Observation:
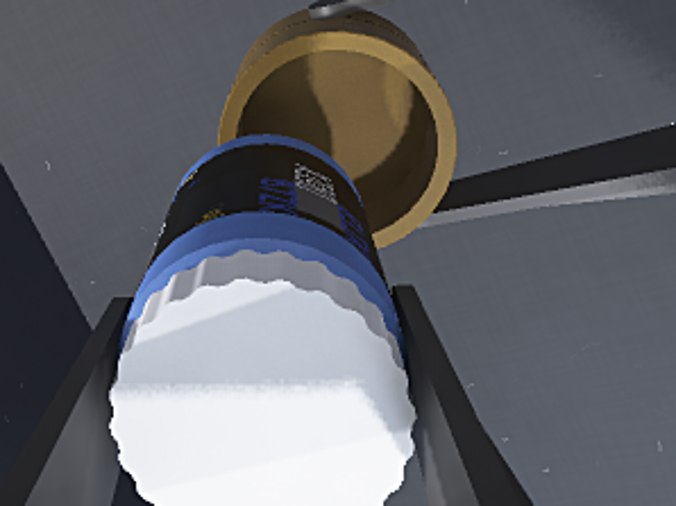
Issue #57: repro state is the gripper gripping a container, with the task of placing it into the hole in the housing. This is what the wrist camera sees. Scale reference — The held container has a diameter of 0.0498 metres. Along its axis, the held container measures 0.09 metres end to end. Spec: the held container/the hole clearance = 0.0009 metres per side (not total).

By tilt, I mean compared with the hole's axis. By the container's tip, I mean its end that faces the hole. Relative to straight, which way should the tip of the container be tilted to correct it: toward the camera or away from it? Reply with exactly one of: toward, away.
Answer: toward

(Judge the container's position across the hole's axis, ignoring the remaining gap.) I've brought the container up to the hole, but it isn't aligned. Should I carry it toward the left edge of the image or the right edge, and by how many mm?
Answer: The right edge, 16.6 mm

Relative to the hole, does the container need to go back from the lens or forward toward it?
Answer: Forward toward the lens, 19.2 mm.

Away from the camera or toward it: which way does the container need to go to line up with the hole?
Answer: toward

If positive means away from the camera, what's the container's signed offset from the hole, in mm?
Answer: +19.2 mm

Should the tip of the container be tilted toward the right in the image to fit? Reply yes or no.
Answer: yes

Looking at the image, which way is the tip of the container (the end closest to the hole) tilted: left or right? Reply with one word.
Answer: left
